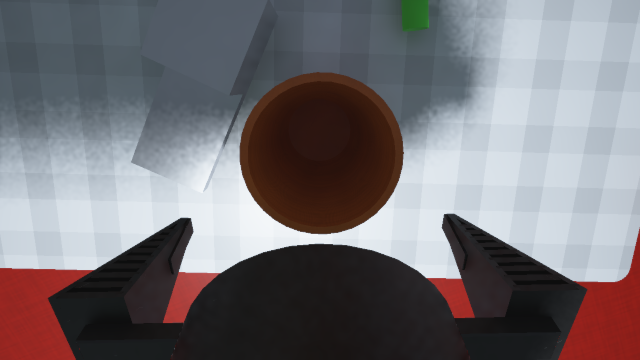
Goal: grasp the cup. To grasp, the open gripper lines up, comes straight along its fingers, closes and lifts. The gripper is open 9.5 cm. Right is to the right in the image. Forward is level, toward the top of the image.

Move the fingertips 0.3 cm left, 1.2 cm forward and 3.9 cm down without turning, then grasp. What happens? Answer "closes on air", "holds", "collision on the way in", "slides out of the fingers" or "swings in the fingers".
holds

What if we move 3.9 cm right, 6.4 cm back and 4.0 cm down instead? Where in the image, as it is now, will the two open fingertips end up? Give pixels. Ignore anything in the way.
[301, 313] and [484, 310]

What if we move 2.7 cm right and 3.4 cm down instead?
[274, 199] and [478, 196]
